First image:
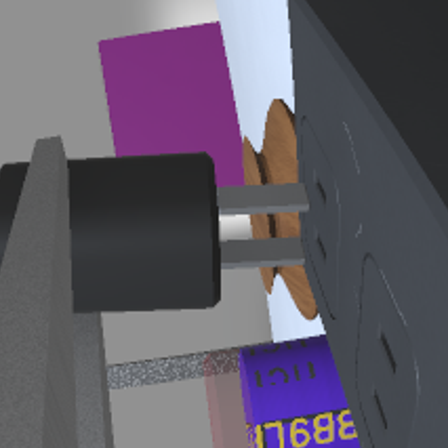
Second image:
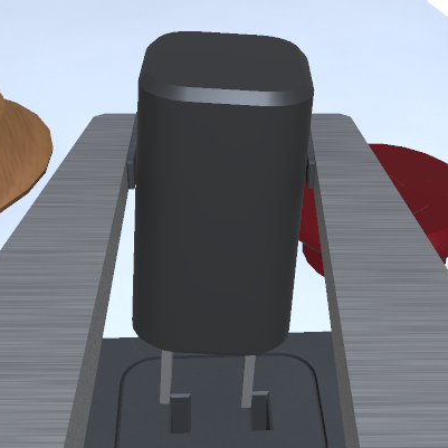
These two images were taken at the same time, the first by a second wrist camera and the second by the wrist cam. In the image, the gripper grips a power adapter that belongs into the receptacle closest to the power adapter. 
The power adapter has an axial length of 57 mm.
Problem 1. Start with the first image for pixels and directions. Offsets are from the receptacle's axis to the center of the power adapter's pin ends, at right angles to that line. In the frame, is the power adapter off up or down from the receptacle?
down
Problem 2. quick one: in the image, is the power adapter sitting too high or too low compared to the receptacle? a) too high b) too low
b
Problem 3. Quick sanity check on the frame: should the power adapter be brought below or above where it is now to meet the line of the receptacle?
Above
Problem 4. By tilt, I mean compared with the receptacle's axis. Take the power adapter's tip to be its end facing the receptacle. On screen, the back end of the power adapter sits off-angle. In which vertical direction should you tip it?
Down
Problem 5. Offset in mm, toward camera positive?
-3 mm
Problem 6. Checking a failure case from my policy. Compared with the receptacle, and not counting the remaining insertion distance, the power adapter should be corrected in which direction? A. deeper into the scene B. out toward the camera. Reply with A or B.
B
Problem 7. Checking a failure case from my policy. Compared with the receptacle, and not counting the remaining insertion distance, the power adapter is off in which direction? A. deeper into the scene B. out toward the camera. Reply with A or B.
A
